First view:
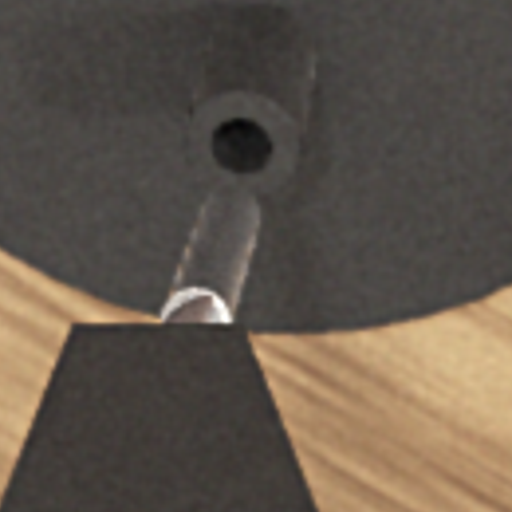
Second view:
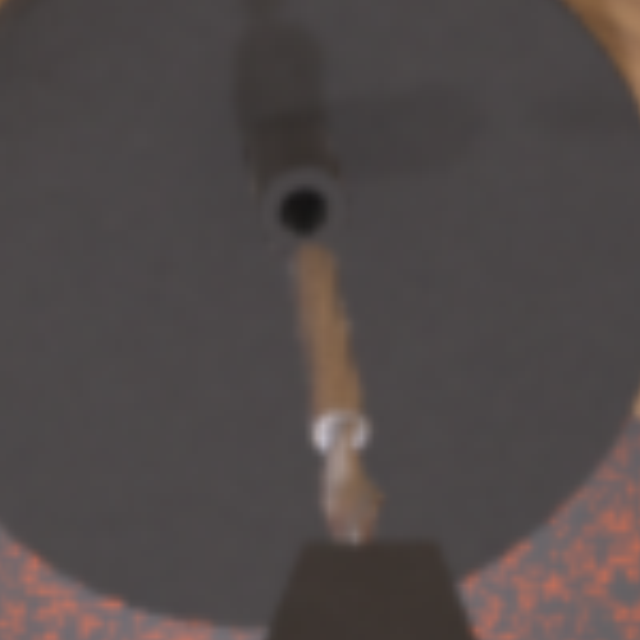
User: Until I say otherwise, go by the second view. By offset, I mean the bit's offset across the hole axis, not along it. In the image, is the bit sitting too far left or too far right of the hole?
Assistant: Left

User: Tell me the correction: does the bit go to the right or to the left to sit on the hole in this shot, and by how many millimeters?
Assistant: To the right, 0.7 millimeters

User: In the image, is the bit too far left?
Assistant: Yes

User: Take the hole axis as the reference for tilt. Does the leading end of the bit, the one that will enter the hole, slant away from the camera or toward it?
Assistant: toward

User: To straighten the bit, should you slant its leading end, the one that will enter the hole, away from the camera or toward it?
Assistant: away

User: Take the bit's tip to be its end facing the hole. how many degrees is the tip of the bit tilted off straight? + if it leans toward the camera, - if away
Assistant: +11°

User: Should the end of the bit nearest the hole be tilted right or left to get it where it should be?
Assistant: left
